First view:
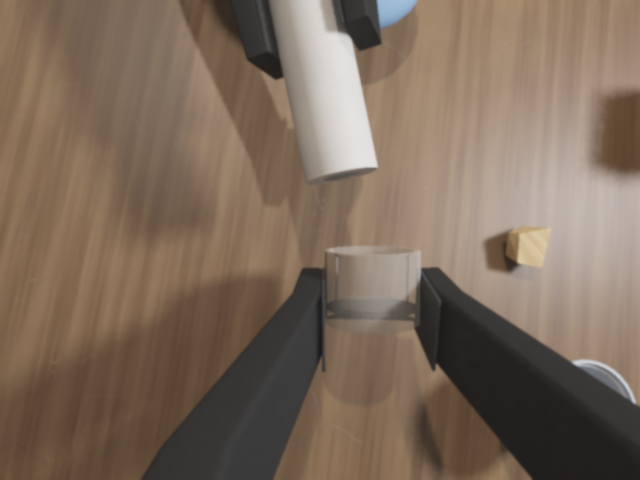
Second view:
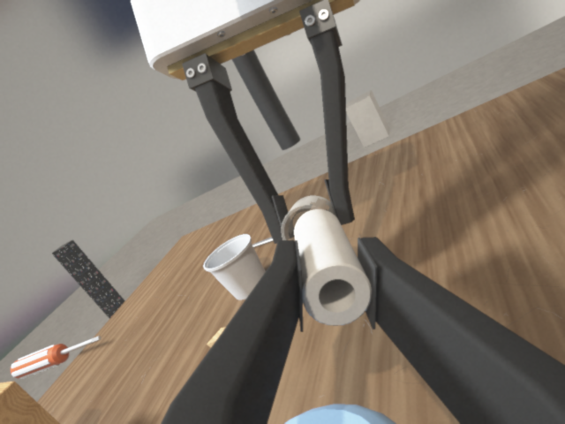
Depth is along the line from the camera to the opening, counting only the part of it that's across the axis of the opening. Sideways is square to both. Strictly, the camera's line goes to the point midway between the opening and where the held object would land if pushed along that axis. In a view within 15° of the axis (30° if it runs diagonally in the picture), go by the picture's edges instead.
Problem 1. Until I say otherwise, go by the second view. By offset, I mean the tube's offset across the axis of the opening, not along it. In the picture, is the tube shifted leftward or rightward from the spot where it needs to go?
It's shifted rightward.
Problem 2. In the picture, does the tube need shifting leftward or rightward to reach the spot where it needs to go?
It needs shifting leftward.
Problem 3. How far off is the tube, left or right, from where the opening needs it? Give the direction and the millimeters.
4.5 mm right
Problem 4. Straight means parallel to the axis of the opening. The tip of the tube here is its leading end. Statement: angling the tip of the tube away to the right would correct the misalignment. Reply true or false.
true
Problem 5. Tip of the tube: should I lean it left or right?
Right.
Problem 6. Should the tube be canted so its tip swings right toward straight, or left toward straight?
Right
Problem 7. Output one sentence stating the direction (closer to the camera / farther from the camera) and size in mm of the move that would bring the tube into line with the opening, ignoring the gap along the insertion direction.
Move it 11.1 mm farther from the camera.
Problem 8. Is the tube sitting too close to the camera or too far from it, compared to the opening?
Too close
